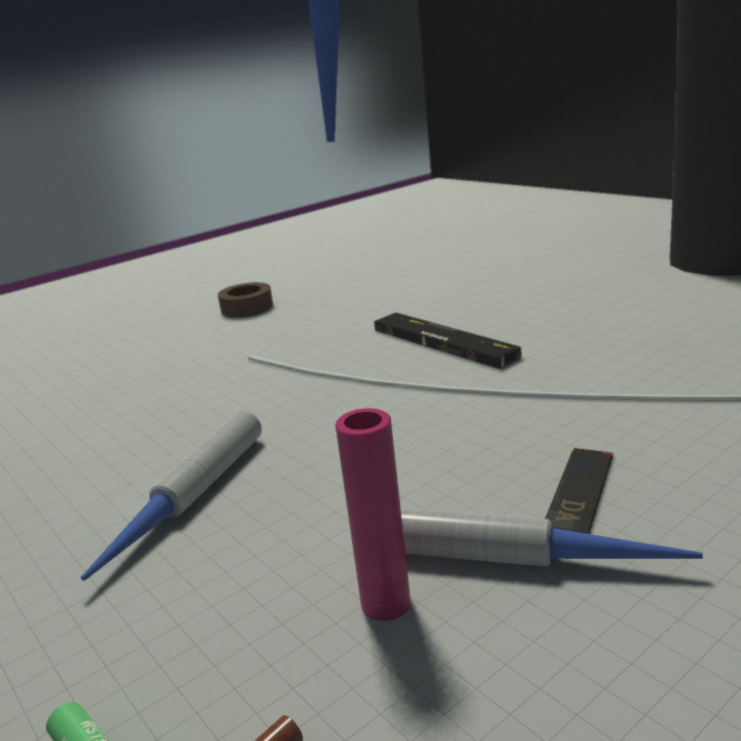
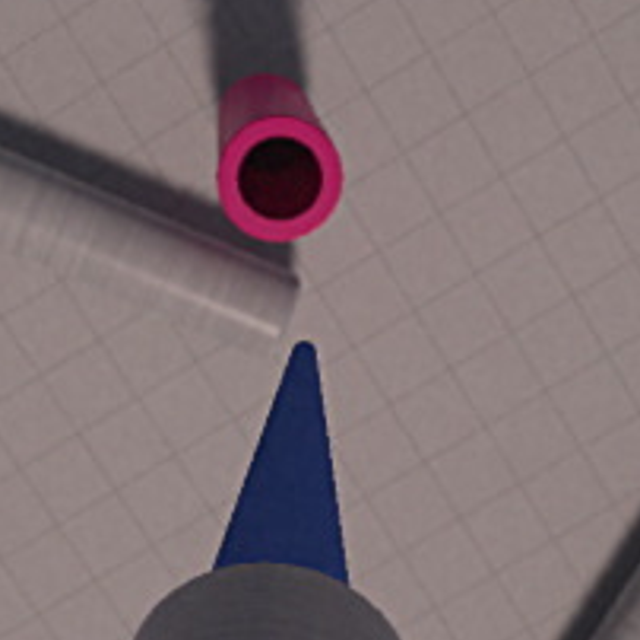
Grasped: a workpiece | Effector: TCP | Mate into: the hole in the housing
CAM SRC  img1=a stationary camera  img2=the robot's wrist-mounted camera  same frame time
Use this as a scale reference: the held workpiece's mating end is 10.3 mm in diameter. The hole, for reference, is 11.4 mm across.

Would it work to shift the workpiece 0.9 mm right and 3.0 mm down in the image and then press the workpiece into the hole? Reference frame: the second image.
No. That move goes the wrong way. Tilt the workpiece's back end 5 degrees right and 8 degrees up in the image, pivoting on its tip. Move the workpiece 0.9 mm right and 3.0 mm up in the image. Then guide it straight in.
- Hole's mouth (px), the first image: (362, 420)
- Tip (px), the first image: (330, 142)
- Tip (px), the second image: (304, 352)
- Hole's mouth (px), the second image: (279, 178)
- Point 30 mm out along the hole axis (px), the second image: (289, 216)
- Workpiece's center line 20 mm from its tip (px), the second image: (292, 458)
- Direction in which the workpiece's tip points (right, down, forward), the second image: [0.09, -0.34, 0.94]
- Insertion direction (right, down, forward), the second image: [0.00, -0.21, 0.98]
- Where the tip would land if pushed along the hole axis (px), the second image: (272, 201)
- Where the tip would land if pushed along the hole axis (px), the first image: (364, 415)
